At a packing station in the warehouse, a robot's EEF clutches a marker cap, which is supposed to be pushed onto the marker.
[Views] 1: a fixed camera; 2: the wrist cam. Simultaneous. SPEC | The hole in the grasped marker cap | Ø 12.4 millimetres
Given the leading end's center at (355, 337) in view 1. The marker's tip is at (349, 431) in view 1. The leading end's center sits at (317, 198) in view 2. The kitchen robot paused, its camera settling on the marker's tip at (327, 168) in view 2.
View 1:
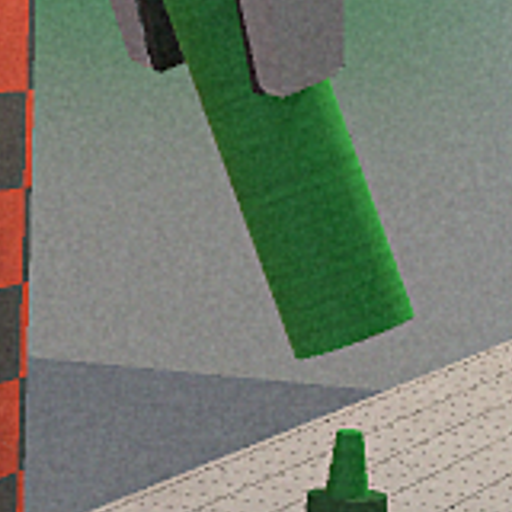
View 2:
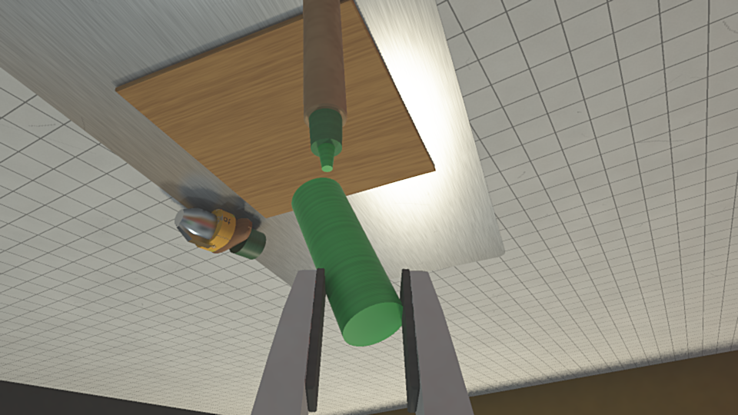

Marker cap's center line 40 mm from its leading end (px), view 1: (246, 40)
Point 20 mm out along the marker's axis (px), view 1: (356, 277)
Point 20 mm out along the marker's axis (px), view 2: (329, 222)
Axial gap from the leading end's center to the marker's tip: 12.8 mm
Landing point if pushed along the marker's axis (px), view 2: (316, 164)
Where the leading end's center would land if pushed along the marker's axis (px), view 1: (351, 436)
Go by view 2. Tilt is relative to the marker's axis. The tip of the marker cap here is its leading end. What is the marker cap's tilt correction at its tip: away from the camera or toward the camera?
The tip needs 17° toward the camera.
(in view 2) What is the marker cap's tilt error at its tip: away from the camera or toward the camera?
The tip is off by 17° away from the camera.
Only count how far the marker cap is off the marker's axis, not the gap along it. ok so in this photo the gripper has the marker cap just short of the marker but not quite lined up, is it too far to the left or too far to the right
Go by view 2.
too far to the left
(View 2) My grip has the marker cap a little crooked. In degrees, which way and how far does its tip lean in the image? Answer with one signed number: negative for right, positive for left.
16°
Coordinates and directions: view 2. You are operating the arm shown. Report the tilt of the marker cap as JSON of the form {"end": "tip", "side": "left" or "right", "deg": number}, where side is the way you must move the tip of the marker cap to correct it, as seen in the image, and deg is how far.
{"end": "tip", "side": "right", "deg": 16}
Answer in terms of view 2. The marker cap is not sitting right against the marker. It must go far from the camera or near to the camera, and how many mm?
Far from the camera, by 2.4 mm.
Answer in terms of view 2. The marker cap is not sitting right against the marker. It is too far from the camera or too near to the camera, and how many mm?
Too near to the camera, by 2.4 mm.
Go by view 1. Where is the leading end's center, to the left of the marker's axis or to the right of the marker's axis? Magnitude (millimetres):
Right, 0.2 mm
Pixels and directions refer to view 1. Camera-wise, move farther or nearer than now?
Farther
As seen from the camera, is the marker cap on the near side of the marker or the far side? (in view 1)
near
